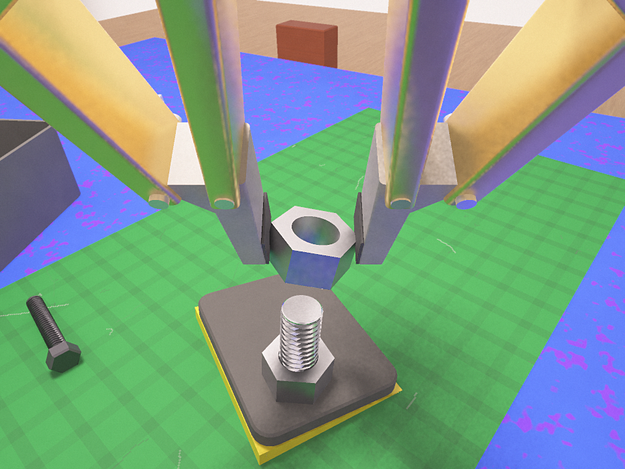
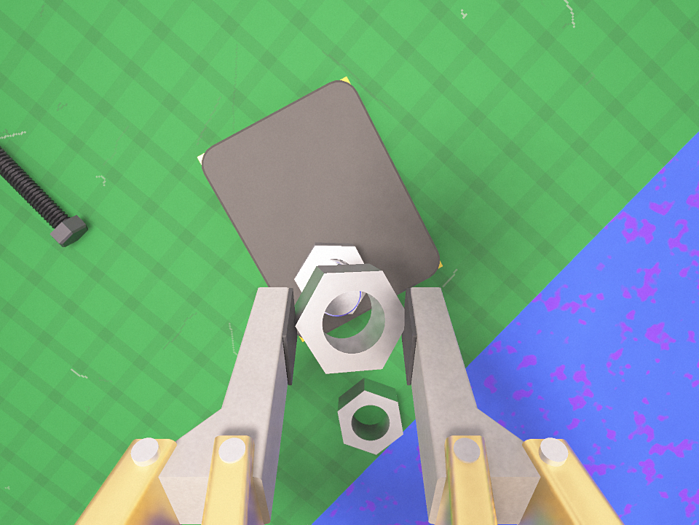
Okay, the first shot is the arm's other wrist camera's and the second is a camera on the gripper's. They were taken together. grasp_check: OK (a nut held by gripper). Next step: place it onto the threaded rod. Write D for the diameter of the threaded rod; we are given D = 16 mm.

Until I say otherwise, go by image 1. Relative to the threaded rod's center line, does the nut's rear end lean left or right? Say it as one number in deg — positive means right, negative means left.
8.0
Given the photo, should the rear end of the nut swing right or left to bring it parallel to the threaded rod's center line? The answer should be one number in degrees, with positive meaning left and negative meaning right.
8.0
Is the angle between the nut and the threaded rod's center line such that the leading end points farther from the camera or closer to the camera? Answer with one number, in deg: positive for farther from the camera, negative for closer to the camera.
0.3
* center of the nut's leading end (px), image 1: [307, 262]
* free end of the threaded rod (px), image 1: [302, 308]
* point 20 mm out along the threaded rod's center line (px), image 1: [305, 266]
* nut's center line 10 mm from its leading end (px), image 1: [313, 238]
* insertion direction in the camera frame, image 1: [-0.07, 0.83, 0.56]
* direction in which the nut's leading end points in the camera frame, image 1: [-0.21, 0.80, 0.56]
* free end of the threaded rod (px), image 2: [337, 293]
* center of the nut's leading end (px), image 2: [343, 310]
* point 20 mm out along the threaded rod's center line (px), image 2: [340, 306]
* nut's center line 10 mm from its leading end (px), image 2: [351, 318]
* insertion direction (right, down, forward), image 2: [-0.07, -0.13, 0.99]
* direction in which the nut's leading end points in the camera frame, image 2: [-0.21, -0.14, 0.97]
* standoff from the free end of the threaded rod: 22.1 mm
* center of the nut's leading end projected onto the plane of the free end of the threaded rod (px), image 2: [339, 294]
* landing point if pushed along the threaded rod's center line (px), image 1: [303, 309]
